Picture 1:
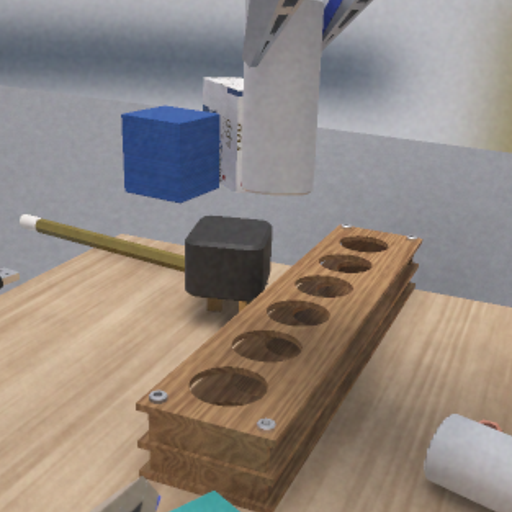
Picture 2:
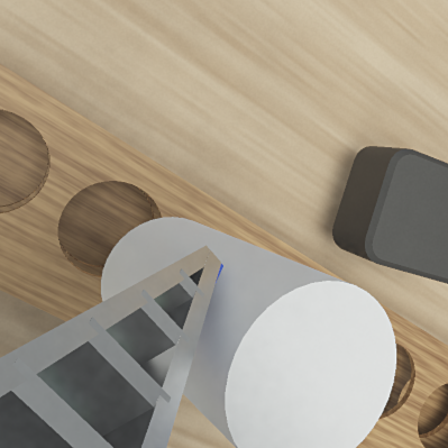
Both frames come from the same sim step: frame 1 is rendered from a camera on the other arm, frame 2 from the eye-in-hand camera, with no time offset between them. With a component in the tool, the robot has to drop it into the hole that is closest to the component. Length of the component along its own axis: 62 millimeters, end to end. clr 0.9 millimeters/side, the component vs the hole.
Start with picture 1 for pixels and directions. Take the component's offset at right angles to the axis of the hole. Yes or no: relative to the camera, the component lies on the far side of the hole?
Yes
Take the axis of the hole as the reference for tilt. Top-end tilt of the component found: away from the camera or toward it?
The top end is tilted 8° away from the camera.
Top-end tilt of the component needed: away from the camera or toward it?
The top end needs tilting 8° toward the camera.
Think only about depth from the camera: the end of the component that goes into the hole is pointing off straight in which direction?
Toward the camera
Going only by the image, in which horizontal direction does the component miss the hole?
Rightward
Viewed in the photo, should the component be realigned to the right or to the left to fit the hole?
Left
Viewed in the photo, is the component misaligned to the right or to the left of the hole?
Right
